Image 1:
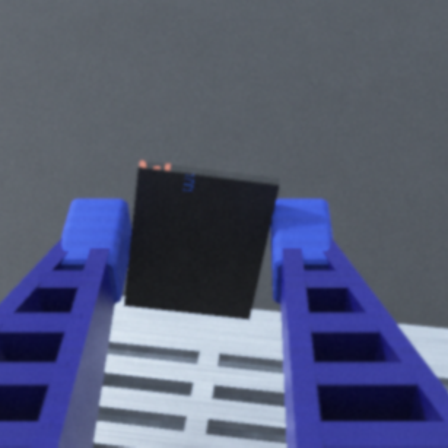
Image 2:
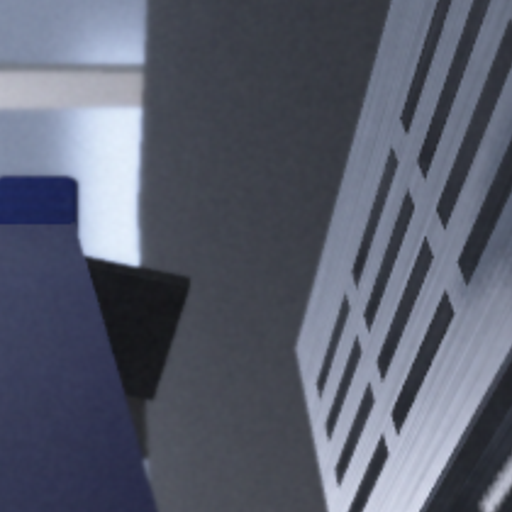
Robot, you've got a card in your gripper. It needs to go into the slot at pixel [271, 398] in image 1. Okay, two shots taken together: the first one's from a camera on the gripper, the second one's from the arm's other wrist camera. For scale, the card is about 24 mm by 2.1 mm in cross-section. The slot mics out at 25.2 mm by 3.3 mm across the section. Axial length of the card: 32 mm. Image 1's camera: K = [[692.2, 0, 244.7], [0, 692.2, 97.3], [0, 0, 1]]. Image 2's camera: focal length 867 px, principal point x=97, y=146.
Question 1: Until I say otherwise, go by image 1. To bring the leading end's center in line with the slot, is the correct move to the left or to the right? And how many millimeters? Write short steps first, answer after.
Leading end at x=187, y=309, slot at x=271, y=398
Gap along the axis ≈ 26.9 mm
Pushed straight in, it lands at x=193, y=390
Its miss has a component of 78.2 px to the left
Scale that way ≈ 4.72 px/mm
Offset = 78.2 / 4.72 = 16.6 mm
Final answer: Right, 16.6 mm

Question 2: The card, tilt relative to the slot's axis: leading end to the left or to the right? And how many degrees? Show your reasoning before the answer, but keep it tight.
Leading end at x=187, y=309
30 mm back along its center line: x=208, y=181
If it were straight, that would be at x=178, y=194
The difference has a component of 29.0 px to the right
At about 5.96 px/mm, that's 29.0 / 5.96 = 4.9 mm
Its tail end leans asin(4.9 / 30) = 9° that way, so its leading end points to the left
Final answer: Left, 9 degrees

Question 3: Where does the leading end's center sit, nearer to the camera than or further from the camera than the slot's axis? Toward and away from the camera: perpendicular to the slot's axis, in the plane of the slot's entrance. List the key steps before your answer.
Image 1: leading end at x=187, y=309, slot at x=271, y=398
Image 2: leading end at x=171, y=342, slot at x=387, y=265
Let g be the gap along the axis, d the offset away from image 1's camera, and s the offset to the right in image 1
s ≈ -16.6 mm
In image 1 it looks 14.5 mm out along the axis: 0.52 g + 0.85 d + 0.09 s = 14.5
In image 2 it looks 29.5 mm out along the axis: 0.95 g + 0.24 d - 0.21 s = 29.5
Solving: g = 26.8 mm, d = 2.4 mm
Final answer: Further

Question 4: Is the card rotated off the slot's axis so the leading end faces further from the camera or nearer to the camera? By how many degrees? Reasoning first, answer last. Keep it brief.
If it were straight, the card would be seen about 38° from end-on
It's seen about 45° from end-on
Its tail end leans 45 - 38 = 7° further from the camera, so its leading end points nearer to the camera
Final answer: Nearer, 7 degrees

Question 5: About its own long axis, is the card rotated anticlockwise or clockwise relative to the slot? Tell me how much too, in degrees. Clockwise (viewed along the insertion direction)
Anticlockwise, 7 degrees

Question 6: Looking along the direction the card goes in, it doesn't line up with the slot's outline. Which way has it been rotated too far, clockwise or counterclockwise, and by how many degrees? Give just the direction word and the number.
counterclockwise 7

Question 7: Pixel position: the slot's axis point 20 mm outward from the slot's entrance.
x=274, y=340

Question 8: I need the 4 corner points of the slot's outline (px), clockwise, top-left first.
x=213, y=384, x=331, y=397, x=331, y=412, x=211, y=398

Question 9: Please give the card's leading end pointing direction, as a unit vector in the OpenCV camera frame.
[-0.16, 0.87, 0.47]

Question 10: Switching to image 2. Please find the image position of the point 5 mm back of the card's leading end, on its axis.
x=136, y=335

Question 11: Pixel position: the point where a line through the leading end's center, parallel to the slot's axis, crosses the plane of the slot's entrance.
x=360, y=343

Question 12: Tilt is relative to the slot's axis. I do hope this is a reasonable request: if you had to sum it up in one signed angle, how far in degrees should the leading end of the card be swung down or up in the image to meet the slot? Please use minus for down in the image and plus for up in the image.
+11°

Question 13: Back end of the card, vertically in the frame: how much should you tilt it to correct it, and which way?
11°, down

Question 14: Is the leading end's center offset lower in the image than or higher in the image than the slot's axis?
Lower

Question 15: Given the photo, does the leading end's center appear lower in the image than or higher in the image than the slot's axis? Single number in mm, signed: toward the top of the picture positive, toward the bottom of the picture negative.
-10.4
